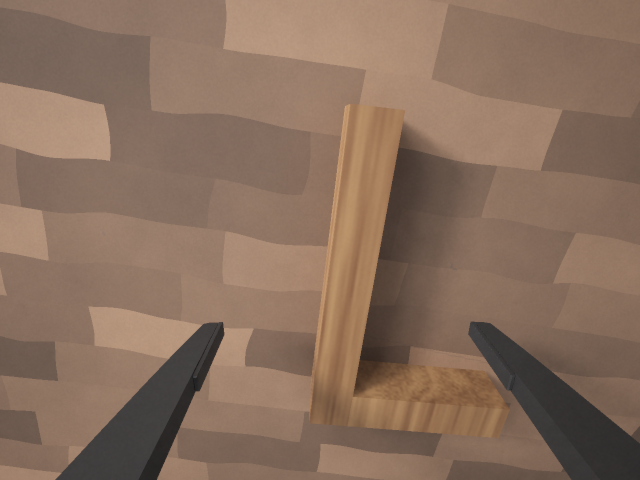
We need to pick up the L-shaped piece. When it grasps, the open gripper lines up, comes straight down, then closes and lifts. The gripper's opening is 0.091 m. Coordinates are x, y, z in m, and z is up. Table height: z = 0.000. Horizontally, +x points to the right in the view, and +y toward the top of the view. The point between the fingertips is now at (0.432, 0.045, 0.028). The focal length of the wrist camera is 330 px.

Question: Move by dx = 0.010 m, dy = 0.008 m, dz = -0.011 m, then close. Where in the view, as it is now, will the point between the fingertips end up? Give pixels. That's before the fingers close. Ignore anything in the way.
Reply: (370, 294)

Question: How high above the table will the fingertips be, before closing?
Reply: 0.016 m

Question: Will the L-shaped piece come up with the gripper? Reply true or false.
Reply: true
